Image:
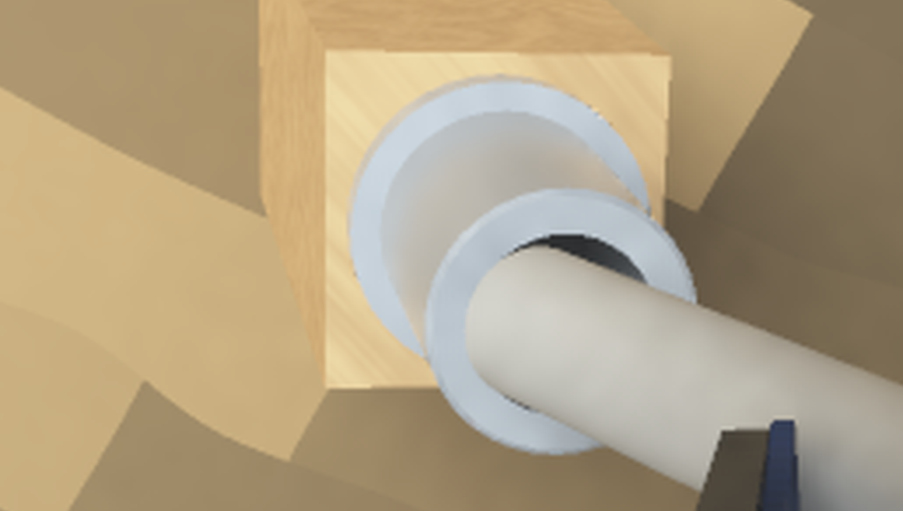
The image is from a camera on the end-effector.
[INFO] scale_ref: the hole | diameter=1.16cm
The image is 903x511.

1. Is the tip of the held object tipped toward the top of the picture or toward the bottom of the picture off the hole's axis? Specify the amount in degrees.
down, 1 degree

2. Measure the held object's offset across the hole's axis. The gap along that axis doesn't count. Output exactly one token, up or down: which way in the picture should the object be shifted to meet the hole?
down

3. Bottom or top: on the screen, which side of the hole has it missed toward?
top

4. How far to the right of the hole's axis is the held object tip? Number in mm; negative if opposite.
-2.5

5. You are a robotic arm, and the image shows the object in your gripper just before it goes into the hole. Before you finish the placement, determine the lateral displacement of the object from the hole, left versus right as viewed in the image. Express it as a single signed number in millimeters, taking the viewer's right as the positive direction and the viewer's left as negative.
-2.5 mm

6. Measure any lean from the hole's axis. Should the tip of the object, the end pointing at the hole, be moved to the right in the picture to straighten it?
Yes

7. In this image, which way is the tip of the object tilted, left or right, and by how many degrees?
Left, 20 degrees
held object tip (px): (533, 323)
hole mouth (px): (563, 325)
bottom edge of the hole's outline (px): (566, 414)
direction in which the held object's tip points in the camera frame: [-0.56, -0.28, 0.78]
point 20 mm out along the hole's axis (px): (629, 426)
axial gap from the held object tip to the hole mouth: 3.7 mm
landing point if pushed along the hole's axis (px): (523, 306)
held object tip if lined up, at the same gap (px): (574, 342)
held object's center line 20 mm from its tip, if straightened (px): (597, 426)
